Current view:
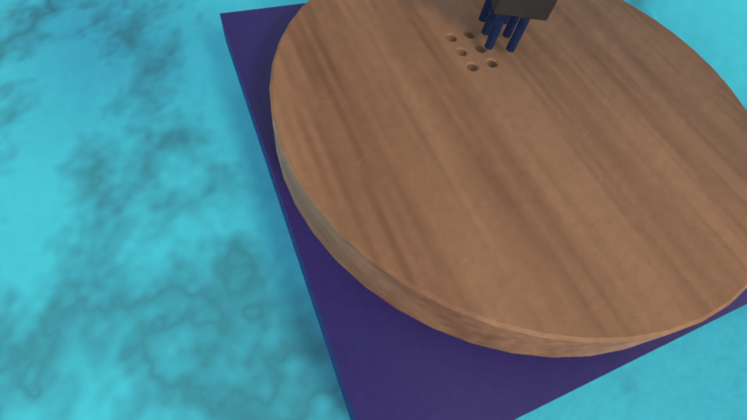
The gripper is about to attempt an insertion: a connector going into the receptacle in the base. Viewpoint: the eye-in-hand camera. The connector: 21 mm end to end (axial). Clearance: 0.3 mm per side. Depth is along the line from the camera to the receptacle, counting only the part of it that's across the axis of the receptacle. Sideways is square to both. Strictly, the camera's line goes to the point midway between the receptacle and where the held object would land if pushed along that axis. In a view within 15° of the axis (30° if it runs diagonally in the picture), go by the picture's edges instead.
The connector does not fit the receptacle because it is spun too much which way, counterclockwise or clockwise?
clockwise
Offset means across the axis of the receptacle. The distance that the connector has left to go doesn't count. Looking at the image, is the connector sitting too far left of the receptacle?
No
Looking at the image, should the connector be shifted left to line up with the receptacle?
Yes
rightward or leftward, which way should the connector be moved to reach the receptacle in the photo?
leftward
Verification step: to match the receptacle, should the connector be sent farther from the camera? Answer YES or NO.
NO
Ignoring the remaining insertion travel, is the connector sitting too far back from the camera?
Yes.
